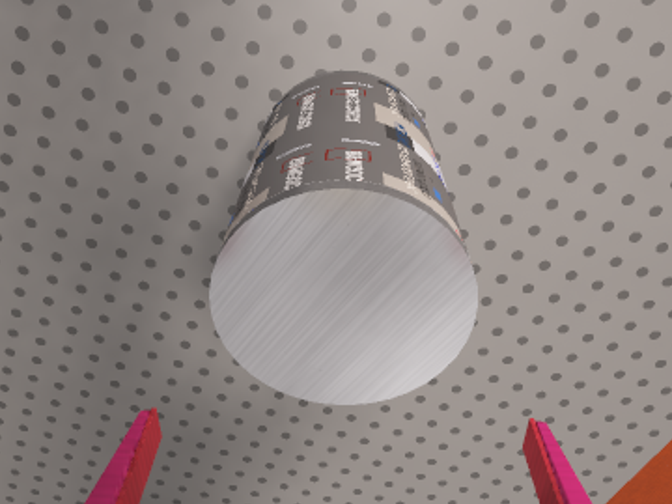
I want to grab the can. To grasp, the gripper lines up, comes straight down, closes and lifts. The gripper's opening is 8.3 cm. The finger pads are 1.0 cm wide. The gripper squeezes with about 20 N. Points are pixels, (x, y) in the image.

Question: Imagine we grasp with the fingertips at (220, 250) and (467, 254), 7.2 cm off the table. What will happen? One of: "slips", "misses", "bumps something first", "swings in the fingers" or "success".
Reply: success
